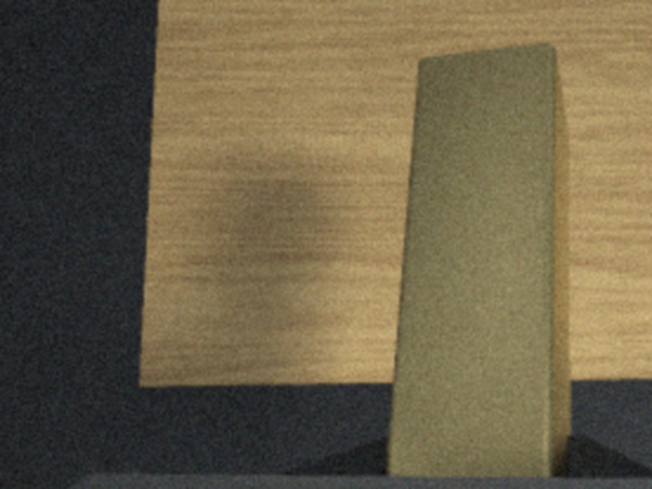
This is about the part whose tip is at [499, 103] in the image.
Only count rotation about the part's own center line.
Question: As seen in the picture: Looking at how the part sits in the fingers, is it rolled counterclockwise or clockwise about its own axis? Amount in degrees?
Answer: Counterclockwise, 8°
